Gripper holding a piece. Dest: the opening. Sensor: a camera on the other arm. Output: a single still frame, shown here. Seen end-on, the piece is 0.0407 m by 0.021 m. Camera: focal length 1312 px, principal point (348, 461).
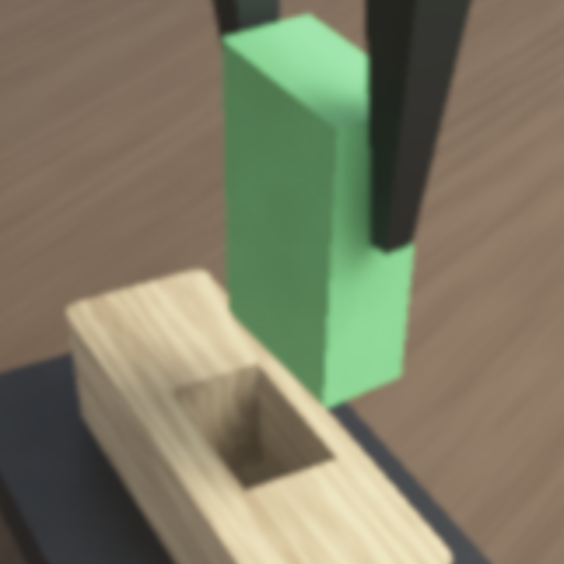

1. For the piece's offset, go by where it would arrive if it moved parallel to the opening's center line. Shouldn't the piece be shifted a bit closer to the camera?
No

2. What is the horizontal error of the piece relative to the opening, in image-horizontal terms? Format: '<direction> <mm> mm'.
right 15 mm

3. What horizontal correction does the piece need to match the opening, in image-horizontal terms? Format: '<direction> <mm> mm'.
left 15 mm

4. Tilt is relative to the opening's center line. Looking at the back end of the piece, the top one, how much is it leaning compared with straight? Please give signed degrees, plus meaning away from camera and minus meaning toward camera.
-5°

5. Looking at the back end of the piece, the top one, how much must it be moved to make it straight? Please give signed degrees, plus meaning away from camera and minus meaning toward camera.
+5°

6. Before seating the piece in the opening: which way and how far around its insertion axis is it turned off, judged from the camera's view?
counterclockwise 7°

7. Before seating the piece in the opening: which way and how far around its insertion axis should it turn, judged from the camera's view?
clockwise 7°

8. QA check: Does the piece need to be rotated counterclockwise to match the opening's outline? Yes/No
No

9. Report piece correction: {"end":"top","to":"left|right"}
{"end":"top","to":"left"}

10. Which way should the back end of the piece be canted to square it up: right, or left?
It should be canted left.
